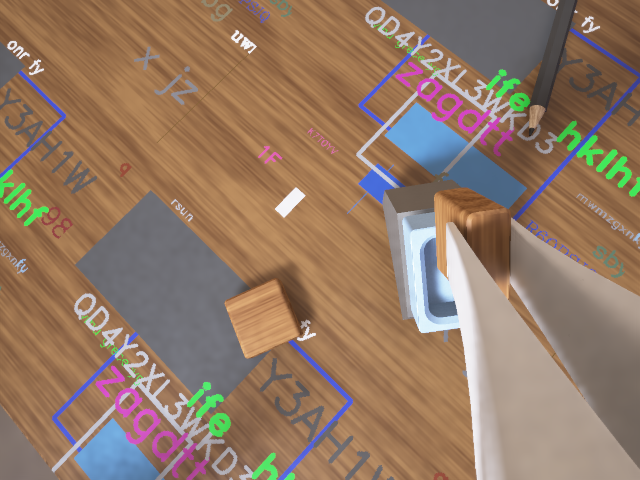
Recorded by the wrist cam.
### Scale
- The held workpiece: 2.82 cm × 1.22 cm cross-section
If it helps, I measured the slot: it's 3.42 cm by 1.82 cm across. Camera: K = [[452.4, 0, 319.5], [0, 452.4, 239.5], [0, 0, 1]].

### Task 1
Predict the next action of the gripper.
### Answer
Tilt the held workpiece's back end 4 deg left and 3 deg down in the image, pivoting on its leading end. Roll it 2 deg counterclockwise, as seen from its back end. Shift the held workpiece 5 mm right and 24 mm down in the image. Then guide it straight in.
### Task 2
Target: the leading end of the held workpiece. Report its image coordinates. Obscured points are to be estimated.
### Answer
(452, 229)
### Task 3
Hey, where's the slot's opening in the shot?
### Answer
(451, 279)
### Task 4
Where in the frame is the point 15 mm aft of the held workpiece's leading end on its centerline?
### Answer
(470, 243)
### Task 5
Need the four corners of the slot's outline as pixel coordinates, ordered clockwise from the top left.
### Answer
(424, 241), (474, 233), (477, 315), (430, 321)
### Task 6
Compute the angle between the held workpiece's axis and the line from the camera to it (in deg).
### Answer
27
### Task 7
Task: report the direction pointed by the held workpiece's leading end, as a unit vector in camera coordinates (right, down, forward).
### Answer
[-0.08, -0.31, 0.95]
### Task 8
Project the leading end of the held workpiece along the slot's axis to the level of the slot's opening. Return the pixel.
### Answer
(444, 219)
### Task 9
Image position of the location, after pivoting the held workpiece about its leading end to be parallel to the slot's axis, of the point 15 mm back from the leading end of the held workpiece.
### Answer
(466, 246)
